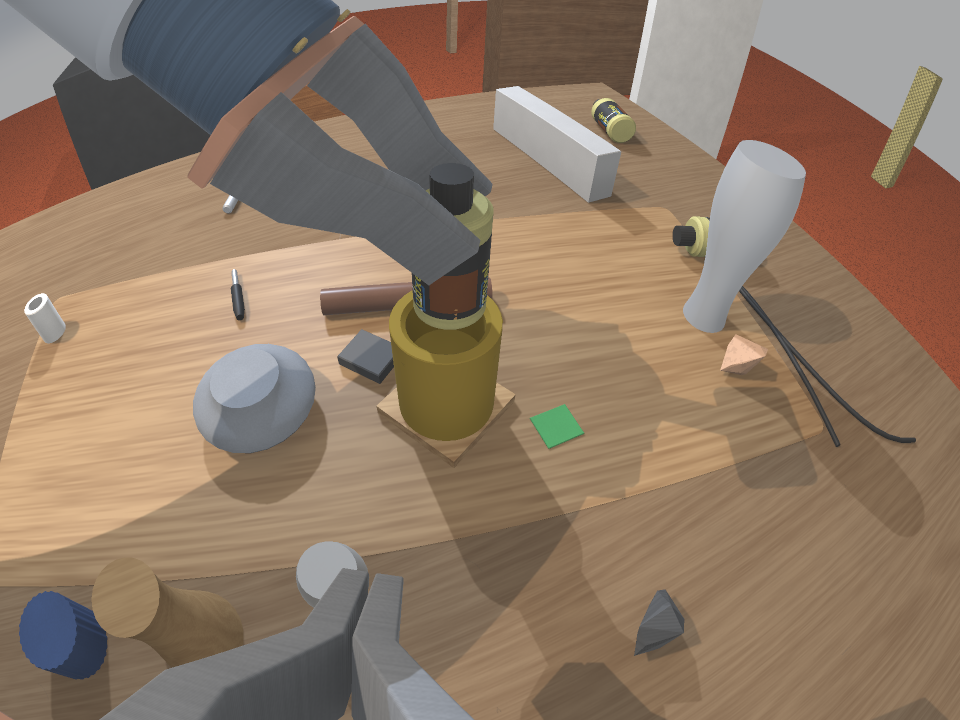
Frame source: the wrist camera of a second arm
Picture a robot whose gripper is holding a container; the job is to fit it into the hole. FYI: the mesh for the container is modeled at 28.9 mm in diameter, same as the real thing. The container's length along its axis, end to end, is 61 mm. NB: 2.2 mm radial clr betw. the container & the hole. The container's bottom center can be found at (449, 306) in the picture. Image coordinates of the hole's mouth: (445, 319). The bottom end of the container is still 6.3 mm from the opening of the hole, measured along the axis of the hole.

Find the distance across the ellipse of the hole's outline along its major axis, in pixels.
81 px
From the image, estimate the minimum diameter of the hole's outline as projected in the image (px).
58 px
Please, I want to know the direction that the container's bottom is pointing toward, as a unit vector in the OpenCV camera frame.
[-0.05, 0.64, 0.77]
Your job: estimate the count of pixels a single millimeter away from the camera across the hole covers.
1.8
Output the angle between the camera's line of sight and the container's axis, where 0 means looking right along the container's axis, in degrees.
45°
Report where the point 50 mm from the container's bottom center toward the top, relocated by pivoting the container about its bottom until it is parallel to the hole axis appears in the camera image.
(450, 201)
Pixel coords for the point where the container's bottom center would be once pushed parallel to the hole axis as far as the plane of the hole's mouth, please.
(449, 317)
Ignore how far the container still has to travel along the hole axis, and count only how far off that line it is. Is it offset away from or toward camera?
Away
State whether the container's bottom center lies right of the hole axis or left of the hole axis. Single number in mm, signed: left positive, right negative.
-1.6
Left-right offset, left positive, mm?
-1.6 mm
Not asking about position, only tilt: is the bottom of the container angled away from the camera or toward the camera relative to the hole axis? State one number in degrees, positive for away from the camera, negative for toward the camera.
0
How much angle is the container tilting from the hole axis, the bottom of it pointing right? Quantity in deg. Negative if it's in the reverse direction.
0
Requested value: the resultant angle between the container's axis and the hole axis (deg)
0°
